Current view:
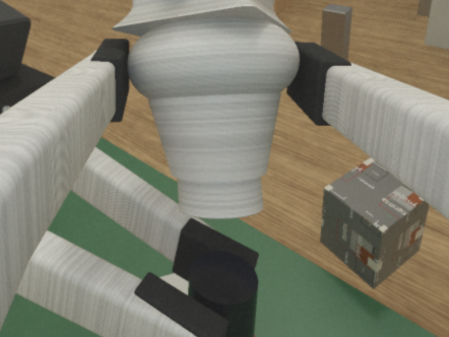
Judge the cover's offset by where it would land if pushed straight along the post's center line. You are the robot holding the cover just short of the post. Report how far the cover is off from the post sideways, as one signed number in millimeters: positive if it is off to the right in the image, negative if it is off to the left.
-1.9 mm
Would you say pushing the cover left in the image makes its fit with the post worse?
Yes
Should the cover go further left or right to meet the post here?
right
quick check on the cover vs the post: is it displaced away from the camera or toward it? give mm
away from the camera, 6.9 mm
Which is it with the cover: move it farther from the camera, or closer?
Move it closer to the camera, 6.9 mm.
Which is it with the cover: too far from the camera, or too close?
Too far from the camera, 6.9 mm.
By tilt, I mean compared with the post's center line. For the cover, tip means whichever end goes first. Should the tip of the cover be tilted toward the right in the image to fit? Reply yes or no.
no
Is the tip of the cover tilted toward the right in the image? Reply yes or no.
yes
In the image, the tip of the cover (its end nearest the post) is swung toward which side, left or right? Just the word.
right
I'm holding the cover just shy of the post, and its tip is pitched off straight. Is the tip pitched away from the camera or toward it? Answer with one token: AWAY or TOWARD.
TOWARD
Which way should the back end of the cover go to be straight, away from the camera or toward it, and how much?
Toward the camera, 20 degrees.
